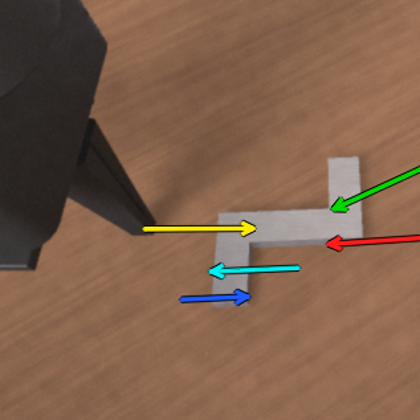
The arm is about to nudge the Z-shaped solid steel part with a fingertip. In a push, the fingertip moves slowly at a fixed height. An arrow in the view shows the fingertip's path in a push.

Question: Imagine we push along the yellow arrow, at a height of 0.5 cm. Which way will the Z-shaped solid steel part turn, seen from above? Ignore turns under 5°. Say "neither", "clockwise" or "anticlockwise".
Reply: neither

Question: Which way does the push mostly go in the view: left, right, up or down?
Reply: right
